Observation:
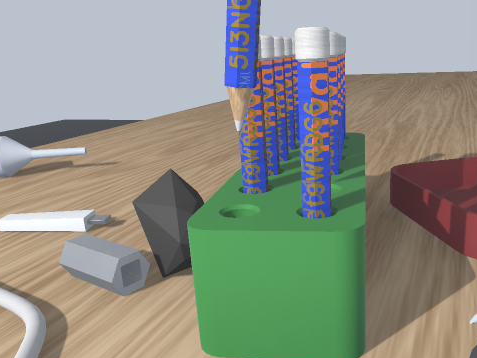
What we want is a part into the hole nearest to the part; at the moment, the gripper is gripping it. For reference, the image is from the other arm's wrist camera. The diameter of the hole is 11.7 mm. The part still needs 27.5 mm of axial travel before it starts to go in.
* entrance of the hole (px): (239, 210)
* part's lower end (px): (238, 130)
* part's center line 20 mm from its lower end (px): (241, 67)
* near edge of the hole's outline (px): (239, 216)
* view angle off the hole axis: 72 degrees
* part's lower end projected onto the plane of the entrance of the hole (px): (244, 210)
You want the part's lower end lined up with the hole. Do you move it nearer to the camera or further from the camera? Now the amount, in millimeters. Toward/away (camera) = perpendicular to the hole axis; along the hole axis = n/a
0.2 mm further
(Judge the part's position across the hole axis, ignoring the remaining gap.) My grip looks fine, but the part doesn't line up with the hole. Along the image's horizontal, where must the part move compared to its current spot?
To the left of it.
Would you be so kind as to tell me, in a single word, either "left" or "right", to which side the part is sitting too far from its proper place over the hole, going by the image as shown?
right
